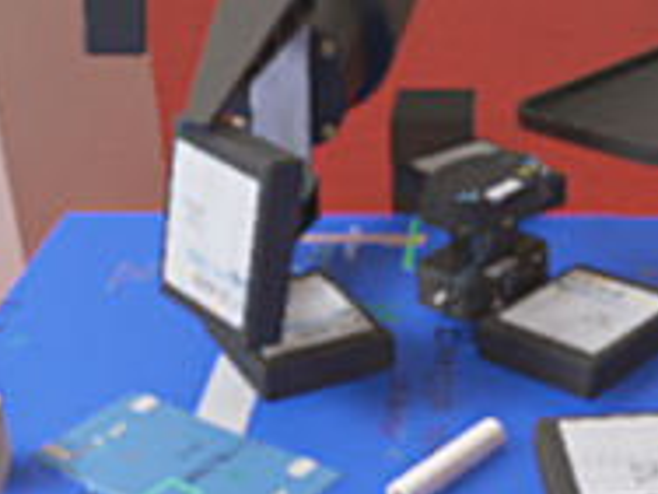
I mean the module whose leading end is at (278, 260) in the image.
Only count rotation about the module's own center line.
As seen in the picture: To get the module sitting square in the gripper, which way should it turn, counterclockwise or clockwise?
Counterclockwise
